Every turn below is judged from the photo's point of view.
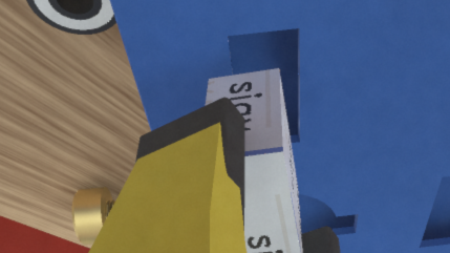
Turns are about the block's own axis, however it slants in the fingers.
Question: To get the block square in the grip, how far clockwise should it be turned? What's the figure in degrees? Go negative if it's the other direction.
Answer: -20
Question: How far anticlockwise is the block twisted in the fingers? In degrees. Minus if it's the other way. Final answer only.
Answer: -20
